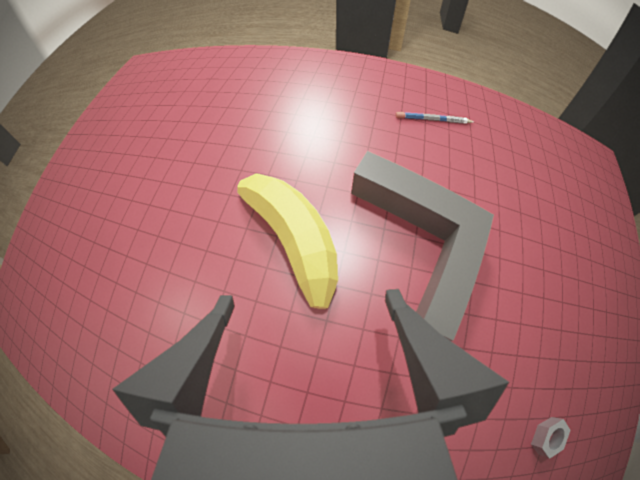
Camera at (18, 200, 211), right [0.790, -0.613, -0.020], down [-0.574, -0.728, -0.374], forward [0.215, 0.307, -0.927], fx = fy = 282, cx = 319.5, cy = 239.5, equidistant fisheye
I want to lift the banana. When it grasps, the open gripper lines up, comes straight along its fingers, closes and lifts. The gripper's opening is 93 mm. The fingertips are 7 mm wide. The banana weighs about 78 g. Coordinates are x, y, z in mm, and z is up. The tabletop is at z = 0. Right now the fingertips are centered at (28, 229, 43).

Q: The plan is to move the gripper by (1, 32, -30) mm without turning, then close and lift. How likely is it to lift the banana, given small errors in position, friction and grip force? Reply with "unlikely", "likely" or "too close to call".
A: too close to call

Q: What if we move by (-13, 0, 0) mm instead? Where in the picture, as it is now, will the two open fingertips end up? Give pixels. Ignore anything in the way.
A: (217, 313) and (368, 309)

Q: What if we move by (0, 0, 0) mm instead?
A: (233, 301) and (384, 296)

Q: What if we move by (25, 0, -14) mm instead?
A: (270, 282) and (407, 276)

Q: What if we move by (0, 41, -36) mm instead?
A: (221, 266) and (339, 262)

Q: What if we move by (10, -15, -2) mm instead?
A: (261, 311) and (411, 304)

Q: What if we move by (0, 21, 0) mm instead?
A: (217, 275) and (363, 270)

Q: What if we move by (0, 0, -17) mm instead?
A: (242, 305) and (380, 301)
